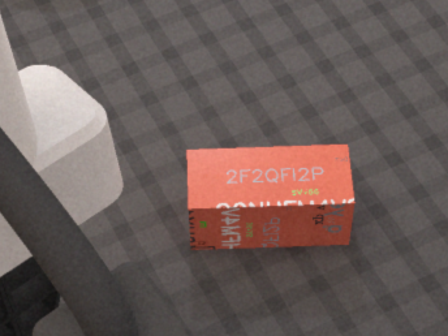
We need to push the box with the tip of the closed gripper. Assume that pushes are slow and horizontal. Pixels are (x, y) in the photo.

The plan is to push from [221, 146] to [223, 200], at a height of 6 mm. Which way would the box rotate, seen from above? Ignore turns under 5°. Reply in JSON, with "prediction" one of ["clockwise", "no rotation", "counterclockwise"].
{"prediction": "counterclockwise"}
